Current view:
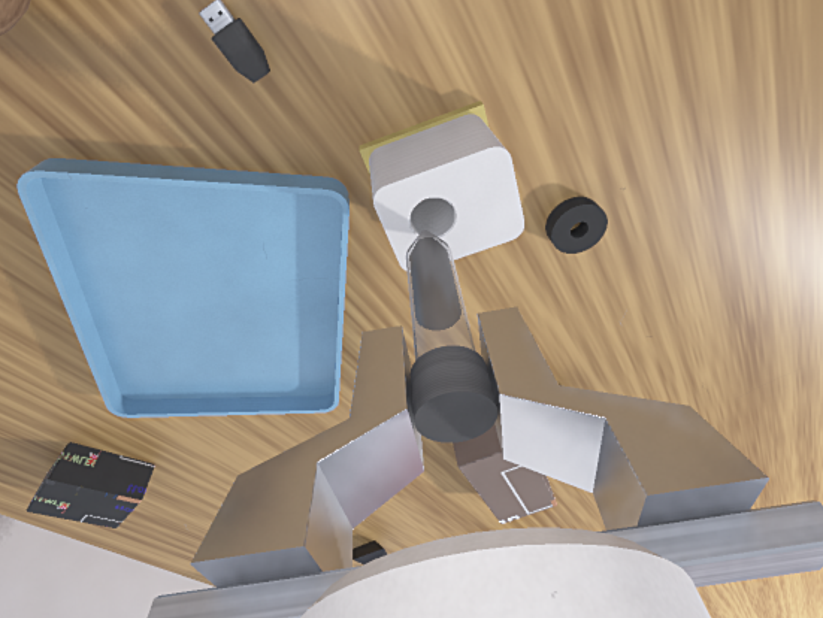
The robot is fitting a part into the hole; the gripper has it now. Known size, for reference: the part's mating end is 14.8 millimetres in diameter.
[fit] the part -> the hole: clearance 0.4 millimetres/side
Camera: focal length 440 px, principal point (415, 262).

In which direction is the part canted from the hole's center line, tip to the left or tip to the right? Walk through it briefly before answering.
Tip at (425, 234)
50 mm back along its center line: (442, 340)
If it were straight, that would be at (454, 338)
The difference has a component of 11.3 px to the left
At about 3.98 px/mm, that's 11.3 / 3.98 = 2.8 mm
Its back end leans asin(2.8 / 50) = 3° that way, so its tip points to the right
Answer: Right
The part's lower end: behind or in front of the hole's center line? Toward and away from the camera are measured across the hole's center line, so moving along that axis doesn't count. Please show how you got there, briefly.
Tip at (425, 234), hole at (432, 218)
Gap along the axis ≈ 1.4 mm
Pushed straight in, it lands at (424, 232)
Its miss has a component of 10.6 px away from the viewer
Scale that way ≈ 2.48 px/mm
Offset = 10.6 / 2.48 = 4.3 mm
Answer: Behind
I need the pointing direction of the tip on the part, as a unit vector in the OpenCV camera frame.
[-0.07, -0.58, 0.81]
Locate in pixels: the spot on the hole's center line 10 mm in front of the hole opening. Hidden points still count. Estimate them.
(437, 234)
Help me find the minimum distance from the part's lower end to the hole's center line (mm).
5.9 mm
